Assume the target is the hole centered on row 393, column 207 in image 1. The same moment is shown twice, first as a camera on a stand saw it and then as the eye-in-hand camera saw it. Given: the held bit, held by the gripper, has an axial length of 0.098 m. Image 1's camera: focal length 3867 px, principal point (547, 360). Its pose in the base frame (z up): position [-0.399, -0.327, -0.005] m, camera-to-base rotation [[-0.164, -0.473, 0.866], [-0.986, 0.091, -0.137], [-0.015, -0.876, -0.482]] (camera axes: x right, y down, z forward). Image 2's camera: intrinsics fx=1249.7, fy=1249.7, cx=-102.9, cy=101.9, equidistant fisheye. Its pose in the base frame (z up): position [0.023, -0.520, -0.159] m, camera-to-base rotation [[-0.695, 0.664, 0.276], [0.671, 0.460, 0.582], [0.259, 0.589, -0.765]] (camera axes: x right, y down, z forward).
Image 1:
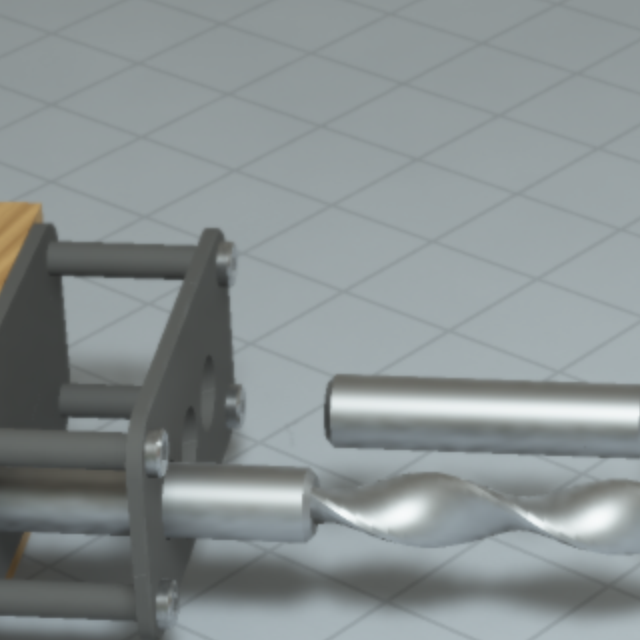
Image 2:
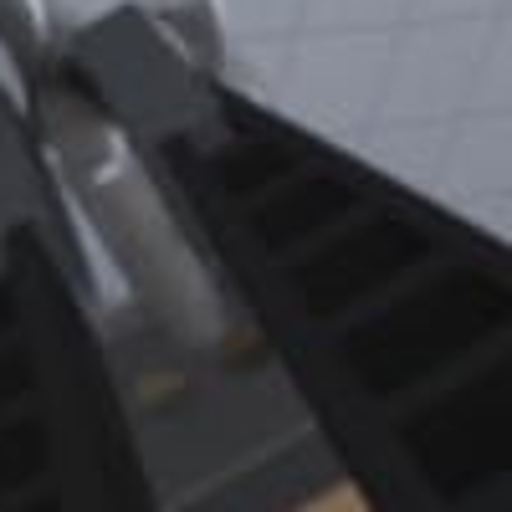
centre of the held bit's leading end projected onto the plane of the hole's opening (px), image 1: (193, 405)
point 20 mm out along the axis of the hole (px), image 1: (348, 398)
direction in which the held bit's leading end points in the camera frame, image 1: [-1.00, -0.03, 0.09]
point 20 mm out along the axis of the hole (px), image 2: (125, 336)
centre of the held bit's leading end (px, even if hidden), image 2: (194, 323)
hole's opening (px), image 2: (165, 394)
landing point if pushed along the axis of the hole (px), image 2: (227, 379)
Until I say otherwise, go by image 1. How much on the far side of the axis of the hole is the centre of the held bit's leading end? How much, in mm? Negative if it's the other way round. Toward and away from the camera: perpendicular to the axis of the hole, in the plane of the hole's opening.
-10
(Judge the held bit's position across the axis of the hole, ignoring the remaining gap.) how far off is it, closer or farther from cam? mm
closer, 10 mm
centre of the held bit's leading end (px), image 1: (328, 410)
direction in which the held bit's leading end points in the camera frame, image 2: [0.47, 0.62, 0.63]
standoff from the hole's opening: 19 mm
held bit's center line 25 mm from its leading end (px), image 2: (140, 234)
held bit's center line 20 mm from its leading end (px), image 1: (472, 415)
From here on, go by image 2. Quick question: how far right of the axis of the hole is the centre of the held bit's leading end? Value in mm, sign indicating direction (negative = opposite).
10
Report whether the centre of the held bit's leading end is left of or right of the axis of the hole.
right
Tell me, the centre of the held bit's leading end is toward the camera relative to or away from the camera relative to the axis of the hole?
toward
